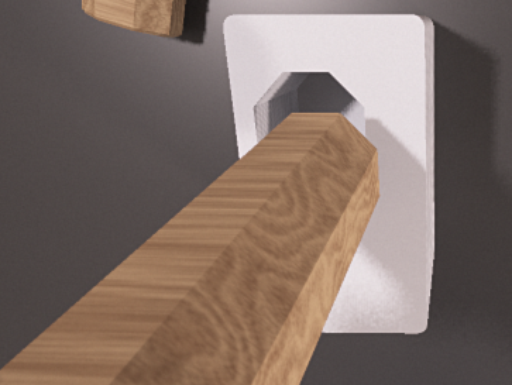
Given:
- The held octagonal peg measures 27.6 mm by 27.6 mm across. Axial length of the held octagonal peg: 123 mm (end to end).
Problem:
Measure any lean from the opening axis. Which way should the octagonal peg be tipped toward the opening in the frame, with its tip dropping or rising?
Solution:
dropping

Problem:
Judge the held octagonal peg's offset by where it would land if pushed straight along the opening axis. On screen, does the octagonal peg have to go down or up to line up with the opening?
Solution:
Up

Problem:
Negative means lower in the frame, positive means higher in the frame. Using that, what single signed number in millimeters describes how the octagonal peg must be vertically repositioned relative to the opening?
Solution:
+6.7 mm

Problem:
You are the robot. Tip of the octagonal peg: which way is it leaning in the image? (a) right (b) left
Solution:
a

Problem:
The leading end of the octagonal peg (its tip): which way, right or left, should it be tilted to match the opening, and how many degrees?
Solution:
Left, 2°

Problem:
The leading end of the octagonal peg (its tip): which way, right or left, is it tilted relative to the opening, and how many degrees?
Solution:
Right, 2°

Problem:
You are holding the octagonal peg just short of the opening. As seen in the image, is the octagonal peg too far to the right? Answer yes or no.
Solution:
Yes

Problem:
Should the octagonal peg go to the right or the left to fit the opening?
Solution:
It should go to the left.

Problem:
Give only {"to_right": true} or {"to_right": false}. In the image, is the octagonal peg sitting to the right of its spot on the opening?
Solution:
{"to_right": true}
